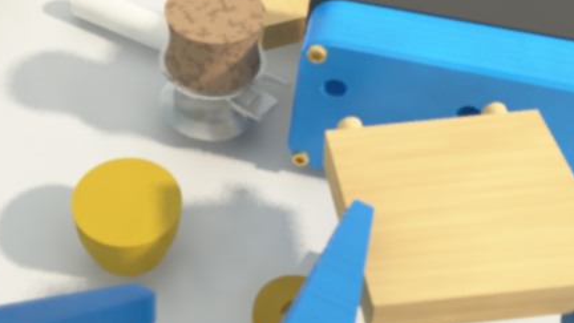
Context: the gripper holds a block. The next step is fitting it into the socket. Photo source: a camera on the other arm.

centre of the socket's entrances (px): x=401, y=102
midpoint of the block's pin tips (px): x=420, y=117
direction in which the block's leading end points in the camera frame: [-0.08, -0.66, 0.75]
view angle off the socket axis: 43 degrees
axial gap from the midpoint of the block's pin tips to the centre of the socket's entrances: 19.2 mm
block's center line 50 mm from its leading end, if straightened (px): x=409, y=255
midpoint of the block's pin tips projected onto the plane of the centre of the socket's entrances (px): x=423, y=74
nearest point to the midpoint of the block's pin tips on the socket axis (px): x=396, y=145
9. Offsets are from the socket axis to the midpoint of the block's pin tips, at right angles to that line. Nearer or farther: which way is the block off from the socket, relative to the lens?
Nearer
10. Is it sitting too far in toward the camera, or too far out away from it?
Too far in toward the camera
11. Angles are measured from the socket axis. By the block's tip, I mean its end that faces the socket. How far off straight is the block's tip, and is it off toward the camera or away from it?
3°, toward the camera
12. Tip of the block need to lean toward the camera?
No
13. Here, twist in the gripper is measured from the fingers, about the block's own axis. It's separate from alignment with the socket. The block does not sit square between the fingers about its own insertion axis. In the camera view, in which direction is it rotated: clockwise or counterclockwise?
Counterclockwise
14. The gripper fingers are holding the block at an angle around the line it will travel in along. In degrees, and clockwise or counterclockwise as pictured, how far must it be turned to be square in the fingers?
20 degrees, clockwise
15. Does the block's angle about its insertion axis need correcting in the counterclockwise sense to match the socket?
No.
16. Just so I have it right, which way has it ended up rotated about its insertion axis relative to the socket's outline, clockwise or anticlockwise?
Anticlockwise
